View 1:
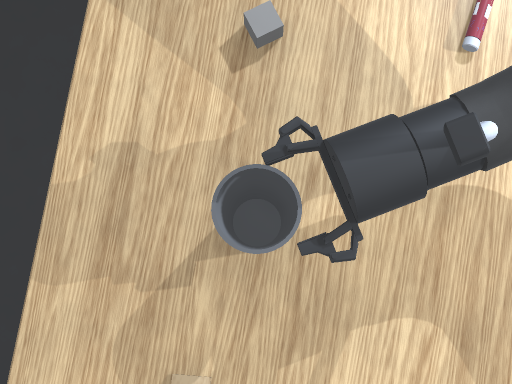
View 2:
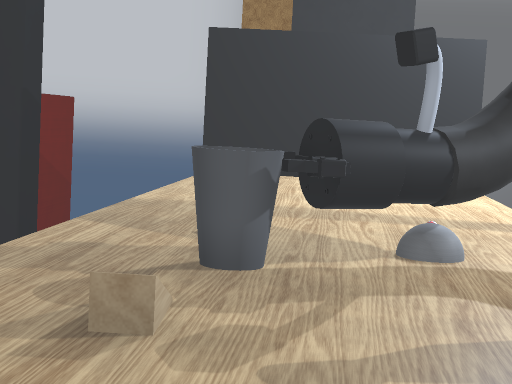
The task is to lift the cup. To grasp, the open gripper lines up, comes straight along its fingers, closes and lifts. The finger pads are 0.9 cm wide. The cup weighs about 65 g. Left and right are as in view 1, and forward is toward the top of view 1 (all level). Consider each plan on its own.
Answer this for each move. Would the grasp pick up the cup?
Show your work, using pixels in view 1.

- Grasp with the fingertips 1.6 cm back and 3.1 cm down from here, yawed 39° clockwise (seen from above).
Open fingertips: [268, 266] and [292, 190]
Their height above the table: 5.4 cm
Way in: clear.
The fingers overlap it by 1.0 cm from their tips.
They meet a corner or a slope.
That's too steep for friction to hold.
Answer: No

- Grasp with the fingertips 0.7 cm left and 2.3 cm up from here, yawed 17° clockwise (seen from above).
Open fingertips: [270, 157] and [277, 243]
Their height above the table: 10.9 cm
Way in: clear.
Between the pads: nothing. They close 0.8 cm to the side of it.
Answer: No
